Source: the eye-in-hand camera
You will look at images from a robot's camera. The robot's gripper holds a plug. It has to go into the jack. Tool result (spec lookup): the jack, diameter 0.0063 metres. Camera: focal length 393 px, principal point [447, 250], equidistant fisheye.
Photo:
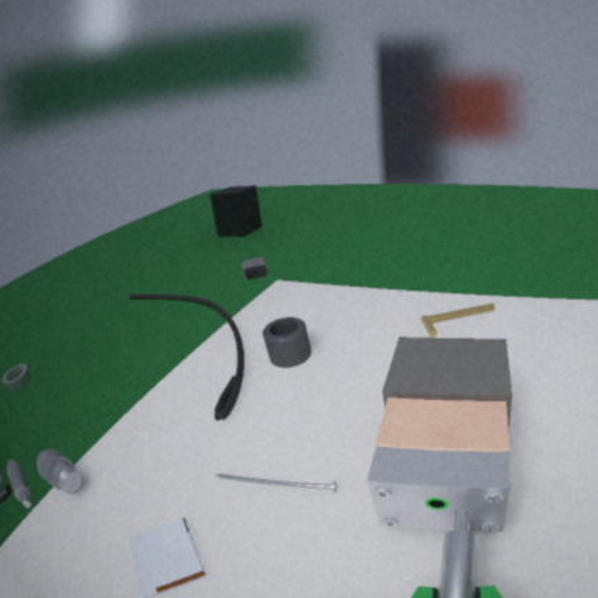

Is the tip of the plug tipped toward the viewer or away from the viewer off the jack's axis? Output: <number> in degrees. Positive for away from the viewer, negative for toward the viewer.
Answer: -1.1

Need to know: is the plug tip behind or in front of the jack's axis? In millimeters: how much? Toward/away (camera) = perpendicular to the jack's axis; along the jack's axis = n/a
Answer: In front, 0.8 mm
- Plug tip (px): [462, 511]
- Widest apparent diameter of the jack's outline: 17 px
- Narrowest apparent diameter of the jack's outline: 8 px
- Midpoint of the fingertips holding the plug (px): [456, 591]
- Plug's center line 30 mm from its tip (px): [457, 584]

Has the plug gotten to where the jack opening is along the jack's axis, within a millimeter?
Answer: No
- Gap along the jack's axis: 3.1 mm
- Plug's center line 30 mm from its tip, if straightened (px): [458, 583]
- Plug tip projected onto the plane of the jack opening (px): [462, 504]
